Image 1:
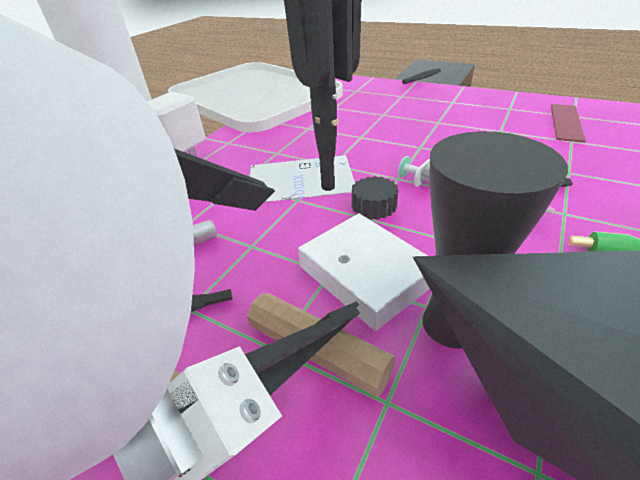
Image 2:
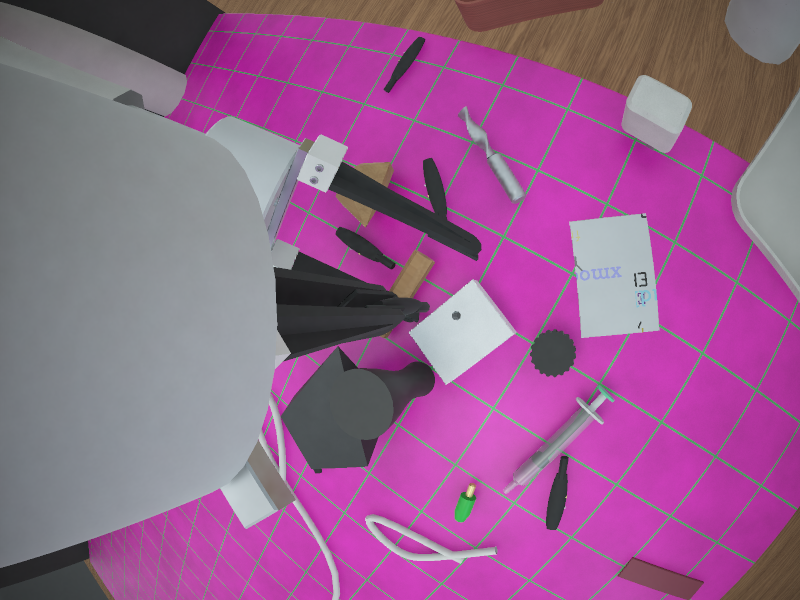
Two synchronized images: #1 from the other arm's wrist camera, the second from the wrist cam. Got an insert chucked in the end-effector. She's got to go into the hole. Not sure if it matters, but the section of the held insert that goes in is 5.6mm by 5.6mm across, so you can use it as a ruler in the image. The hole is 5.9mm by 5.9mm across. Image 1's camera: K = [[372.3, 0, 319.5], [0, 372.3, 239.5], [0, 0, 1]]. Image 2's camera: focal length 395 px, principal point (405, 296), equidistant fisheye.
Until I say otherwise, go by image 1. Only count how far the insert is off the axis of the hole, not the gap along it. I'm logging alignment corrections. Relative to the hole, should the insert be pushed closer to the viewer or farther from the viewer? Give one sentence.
It should be pushed farther from the viewer.

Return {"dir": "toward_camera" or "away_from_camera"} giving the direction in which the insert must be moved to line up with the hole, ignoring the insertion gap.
{"dir": "away_from_camera"}

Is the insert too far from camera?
No

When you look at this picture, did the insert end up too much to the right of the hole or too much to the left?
left
